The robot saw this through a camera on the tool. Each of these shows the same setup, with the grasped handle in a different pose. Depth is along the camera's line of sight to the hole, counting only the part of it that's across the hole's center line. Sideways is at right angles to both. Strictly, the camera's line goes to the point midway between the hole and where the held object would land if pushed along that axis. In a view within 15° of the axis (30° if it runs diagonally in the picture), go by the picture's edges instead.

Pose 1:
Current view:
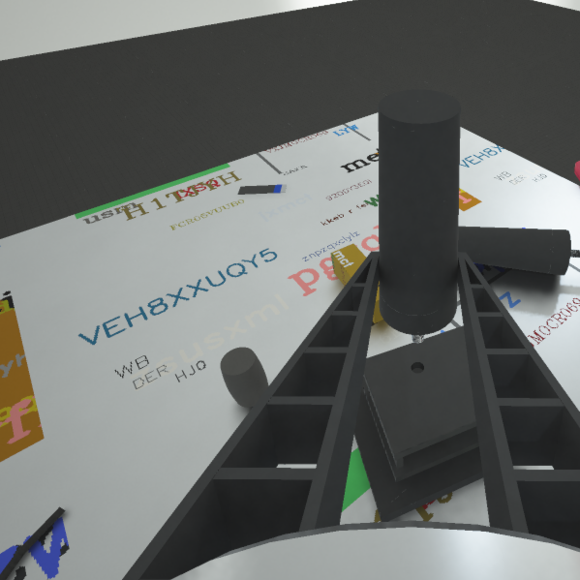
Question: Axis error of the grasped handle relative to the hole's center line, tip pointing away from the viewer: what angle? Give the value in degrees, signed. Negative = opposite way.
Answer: 0
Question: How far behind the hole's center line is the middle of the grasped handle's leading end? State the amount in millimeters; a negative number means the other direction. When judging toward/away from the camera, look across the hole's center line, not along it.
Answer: 0
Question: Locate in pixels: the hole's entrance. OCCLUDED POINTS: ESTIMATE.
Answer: (417, 367)
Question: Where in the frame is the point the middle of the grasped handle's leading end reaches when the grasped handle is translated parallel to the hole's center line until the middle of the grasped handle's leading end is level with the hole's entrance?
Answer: (417, 367)

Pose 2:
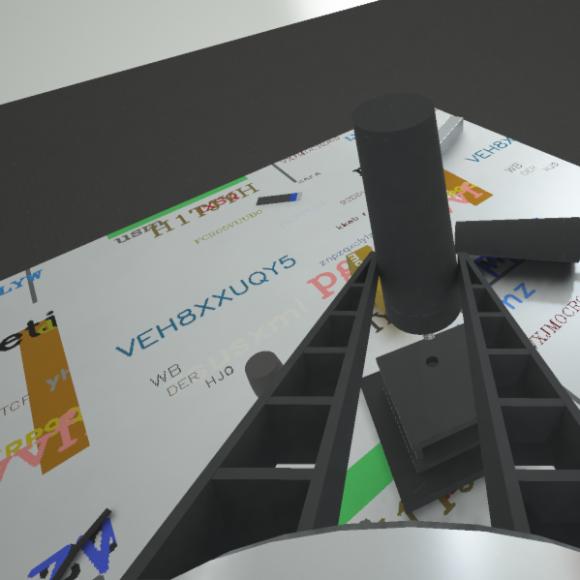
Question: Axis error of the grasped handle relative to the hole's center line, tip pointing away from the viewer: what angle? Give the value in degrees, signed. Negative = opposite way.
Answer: 2
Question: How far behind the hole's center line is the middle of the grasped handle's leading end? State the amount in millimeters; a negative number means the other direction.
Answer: -3
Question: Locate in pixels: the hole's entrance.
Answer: (432, 361)
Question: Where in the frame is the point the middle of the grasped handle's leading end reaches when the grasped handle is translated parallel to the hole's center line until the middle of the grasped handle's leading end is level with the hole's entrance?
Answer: (432, 366)

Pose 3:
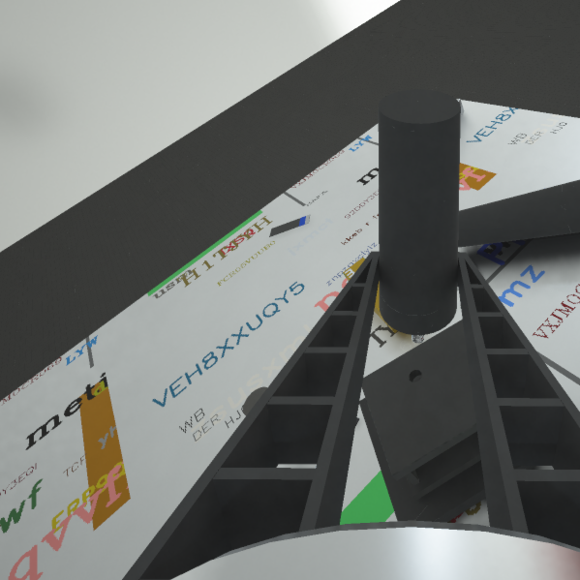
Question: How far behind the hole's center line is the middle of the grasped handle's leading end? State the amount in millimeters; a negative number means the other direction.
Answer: 6
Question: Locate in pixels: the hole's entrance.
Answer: (415, 375)
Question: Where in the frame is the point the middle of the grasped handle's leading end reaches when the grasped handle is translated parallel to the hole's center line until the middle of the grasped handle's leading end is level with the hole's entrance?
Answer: (427, 354)

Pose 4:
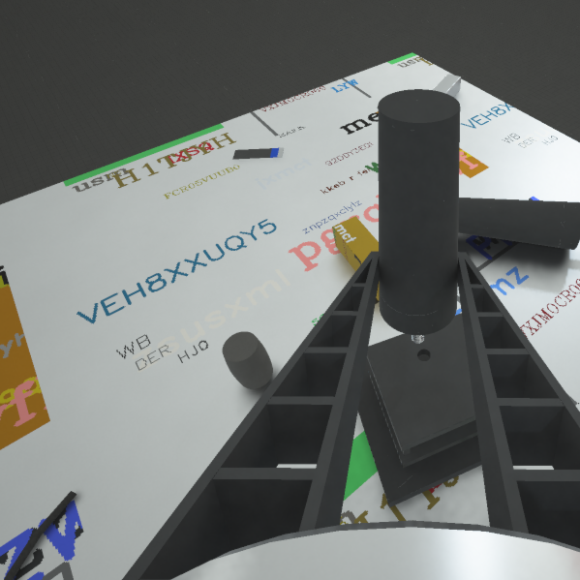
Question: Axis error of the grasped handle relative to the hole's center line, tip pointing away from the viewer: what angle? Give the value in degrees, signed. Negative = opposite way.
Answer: -7
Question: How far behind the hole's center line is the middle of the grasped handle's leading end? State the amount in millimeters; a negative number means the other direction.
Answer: 0
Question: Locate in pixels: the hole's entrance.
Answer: (424, 355)
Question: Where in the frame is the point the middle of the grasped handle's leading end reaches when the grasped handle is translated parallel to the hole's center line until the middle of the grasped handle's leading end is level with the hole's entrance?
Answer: (417, 354)

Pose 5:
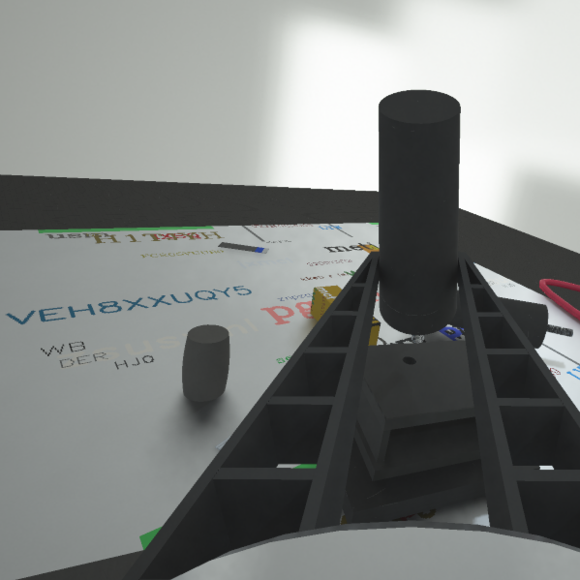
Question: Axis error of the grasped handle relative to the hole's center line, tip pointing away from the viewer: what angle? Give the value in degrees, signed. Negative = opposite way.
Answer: 26
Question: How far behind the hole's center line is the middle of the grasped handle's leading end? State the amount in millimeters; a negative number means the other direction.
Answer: 2
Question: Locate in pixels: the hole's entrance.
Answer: (409, 360)
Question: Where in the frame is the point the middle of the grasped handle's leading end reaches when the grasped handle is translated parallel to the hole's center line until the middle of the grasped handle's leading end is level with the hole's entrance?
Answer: (413, 359)
